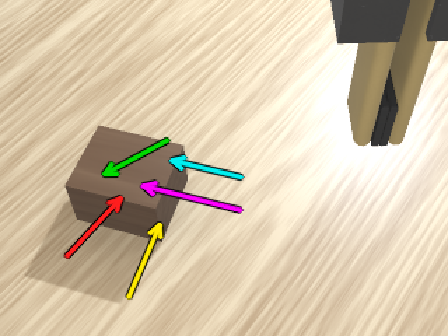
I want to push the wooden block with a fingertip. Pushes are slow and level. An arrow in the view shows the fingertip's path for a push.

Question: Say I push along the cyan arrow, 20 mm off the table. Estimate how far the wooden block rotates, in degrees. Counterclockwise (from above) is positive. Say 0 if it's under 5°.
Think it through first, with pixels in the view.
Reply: The push goes from [241, 177] to [172, 160].
In the view, it goes mostly left.
The center of mass is at [129, 182]. Projected to the push's height, it's at [128, 178].
The push's line passes above the center of mass.
Pushing left, above the center of mass, turns it counterclockwise.
Answer: 17
